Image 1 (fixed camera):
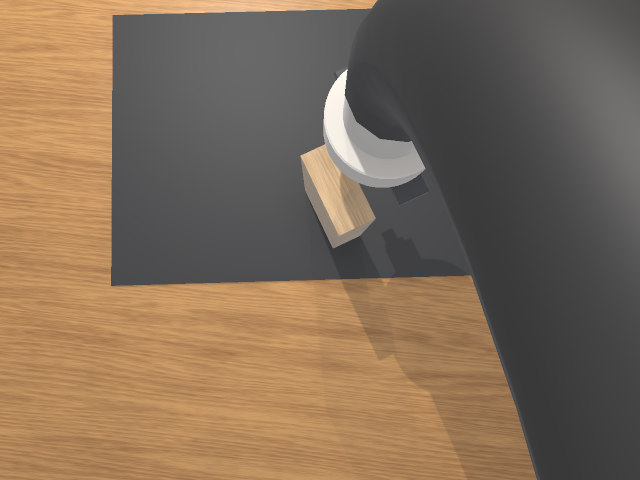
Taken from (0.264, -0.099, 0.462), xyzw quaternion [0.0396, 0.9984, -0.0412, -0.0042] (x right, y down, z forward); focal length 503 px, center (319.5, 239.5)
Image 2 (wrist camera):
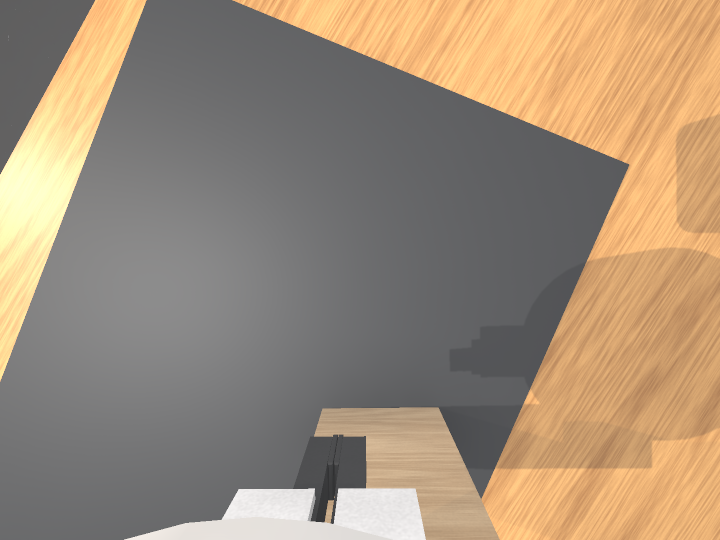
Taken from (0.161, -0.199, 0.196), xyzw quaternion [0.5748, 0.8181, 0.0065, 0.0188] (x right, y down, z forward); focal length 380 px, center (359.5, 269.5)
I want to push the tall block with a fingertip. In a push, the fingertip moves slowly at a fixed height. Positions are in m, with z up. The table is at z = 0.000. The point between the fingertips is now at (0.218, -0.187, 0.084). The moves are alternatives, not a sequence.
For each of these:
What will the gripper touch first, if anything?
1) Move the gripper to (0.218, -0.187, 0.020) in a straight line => The tall block
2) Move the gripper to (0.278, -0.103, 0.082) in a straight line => The tall block
